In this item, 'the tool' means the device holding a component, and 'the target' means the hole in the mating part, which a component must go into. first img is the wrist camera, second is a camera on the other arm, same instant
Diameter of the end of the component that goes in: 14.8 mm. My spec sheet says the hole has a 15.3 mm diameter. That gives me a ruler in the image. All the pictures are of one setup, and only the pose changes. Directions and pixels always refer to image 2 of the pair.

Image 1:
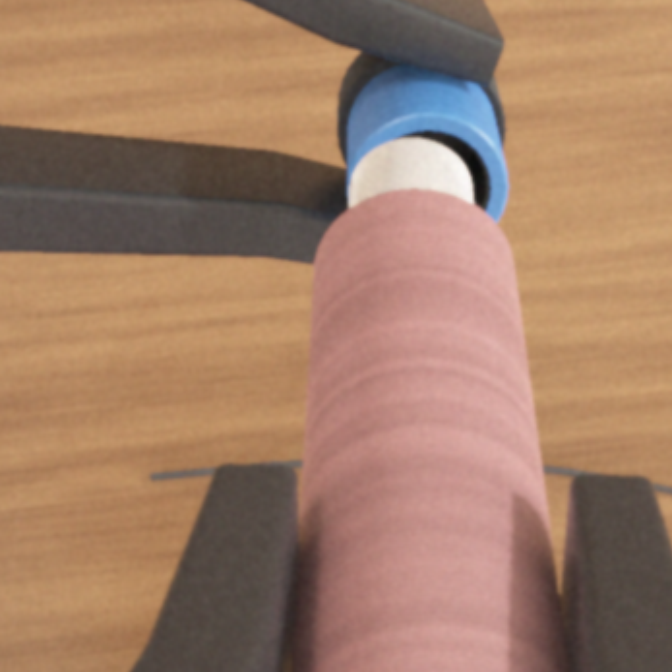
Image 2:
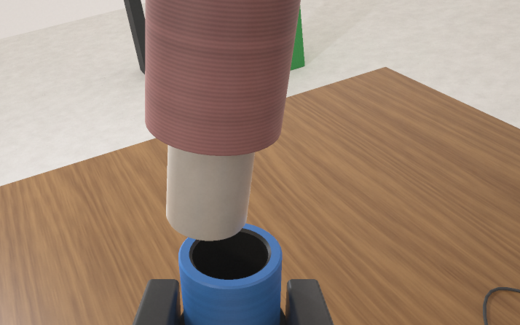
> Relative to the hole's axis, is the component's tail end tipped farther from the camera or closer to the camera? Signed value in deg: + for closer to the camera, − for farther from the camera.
-1

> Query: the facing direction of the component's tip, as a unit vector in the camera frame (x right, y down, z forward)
[-0.09, 0.82, 0.57]

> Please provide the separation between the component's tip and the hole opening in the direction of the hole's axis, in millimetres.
11.8

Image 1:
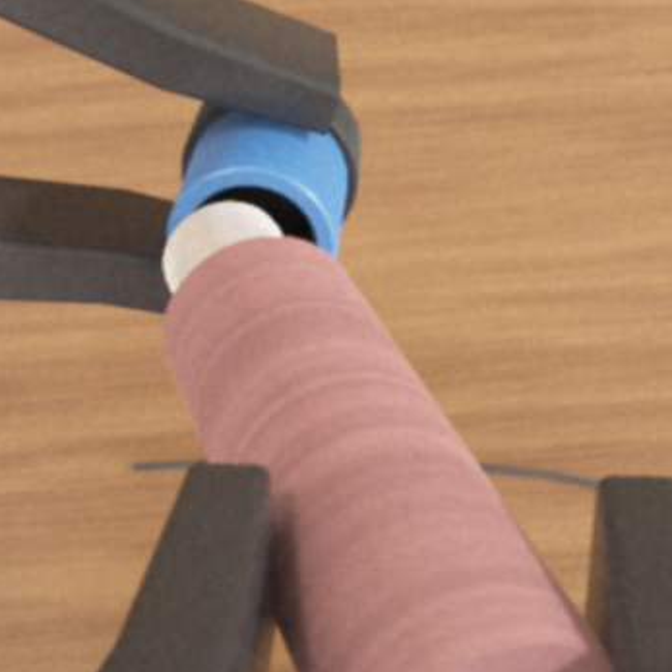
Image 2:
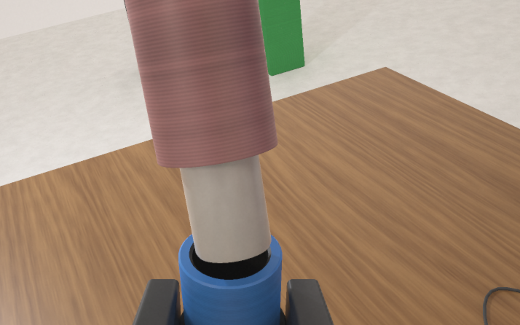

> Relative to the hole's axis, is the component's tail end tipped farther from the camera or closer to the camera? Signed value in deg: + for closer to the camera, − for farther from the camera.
-19

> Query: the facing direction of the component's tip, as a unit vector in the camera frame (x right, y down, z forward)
[0.16, 0.94, 0.29]

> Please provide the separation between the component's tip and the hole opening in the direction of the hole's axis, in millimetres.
3.2
